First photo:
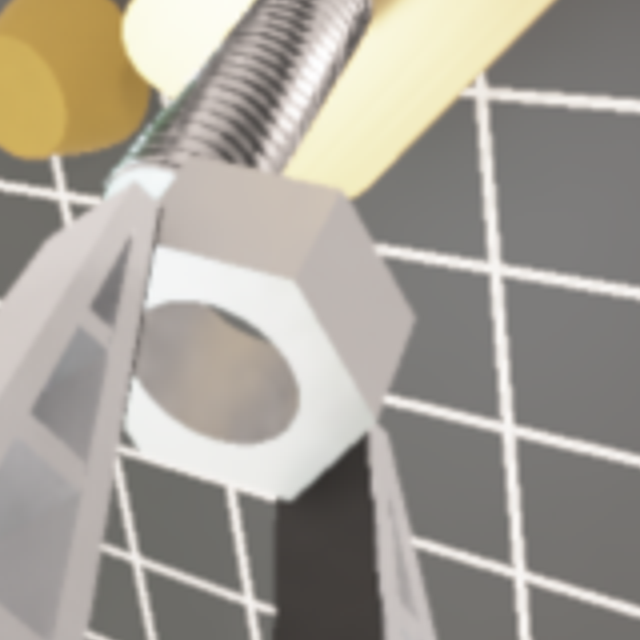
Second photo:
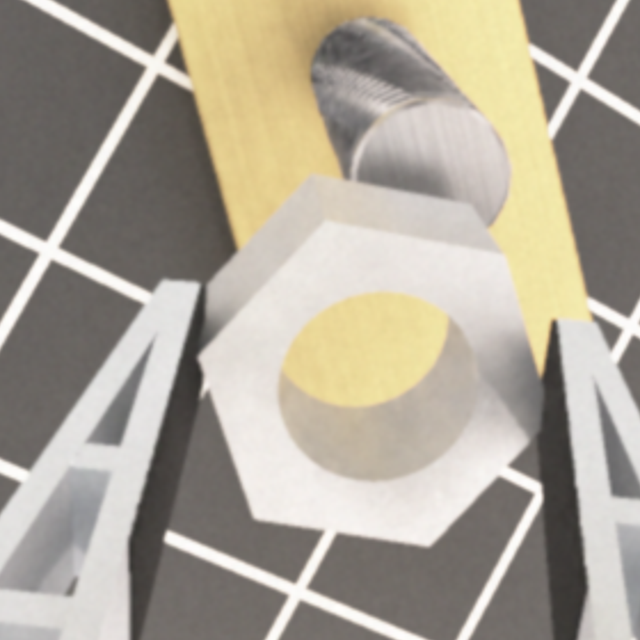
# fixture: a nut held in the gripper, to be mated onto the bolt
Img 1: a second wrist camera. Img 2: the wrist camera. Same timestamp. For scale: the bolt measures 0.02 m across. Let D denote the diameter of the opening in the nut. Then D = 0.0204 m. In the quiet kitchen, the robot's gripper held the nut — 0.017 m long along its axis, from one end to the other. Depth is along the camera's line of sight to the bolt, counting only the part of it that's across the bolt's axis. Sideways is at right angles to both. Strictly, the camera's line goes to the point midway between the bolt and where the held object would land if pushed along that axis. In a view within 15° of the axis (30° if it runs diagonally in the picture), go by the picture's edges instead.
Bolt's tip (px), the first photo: [164, 227]
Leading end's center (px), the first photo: [265, 278]
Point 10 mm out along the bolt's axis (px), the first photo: [131, 274]
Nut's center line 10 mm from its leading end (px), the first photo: [234, 332]
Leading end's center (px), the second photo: [359, 321]
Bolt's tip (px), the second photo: [431, 179]
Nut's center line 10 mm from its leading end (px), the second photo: [370, 358]
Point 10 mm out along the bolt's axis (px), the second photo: [446, 203]
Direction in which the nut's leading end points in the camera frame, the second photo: [-0.11, -0.17, 0.98]
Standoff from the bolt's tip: 8 mm
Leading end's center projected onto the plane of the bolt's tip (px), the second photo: [351, 297]
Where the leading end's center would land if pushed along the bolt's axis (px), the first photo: [286, 239]

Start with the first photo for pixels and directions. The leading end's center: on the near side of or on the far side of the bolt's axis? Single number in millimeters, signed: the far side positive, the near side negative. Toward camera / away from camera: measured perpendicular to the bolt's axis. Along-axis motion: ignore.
-10

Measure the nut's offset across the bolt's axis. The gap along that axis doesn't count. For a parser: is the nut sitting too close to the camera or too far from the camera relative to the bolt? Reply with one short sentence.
It is too close to the camera.

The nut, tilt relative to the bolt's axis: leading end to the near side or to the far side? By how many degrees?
1° to the far side

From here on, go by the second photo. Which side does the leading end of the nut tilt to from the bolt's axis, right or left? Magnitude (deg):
0°
